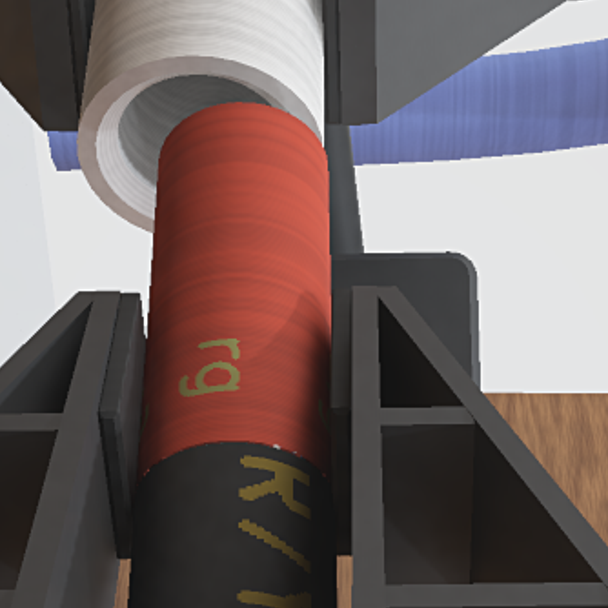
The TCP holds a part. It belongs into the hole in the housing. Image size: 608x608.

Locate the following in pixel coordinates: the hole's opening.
[200, 154]
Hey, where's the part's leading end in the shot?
[243, 165]
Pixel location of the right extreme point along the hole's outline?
[285, 160]
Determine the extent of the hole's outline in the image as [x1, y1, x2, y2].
[115, 88, 285, 216]
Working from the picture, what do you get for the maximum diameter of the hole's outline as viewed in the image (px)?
170 px
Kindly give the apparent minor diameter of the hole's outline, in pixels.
128 px
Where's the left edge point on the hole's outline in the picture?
[115, 148]
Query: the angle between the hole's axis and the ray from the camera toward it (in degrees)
42°
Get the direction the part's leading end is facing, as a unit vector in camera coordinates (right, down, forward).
[-0.01, -0.78, 0.63]
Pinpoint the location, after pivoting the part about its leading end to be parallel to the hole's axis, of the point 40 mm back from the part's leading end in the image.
[226, 553]
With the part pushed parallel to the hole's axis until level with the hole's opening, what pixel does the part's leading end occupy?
[244, 132]
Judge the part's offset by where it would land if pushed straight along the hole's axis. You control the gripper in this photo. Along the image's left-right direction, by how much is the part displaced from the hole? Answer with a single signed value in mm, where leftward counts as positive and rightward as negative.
-3.7 mm
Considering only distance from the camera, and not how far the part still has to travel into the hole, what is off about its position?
It is too close to the camera
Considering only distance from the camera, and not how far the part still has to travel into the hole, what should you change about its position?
Move it farther from the camera
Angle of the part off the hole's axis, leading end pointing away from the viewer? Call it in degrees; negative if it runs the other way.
0
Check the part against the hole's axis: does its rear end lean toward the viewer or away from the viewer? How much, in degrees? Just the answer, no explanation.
0°
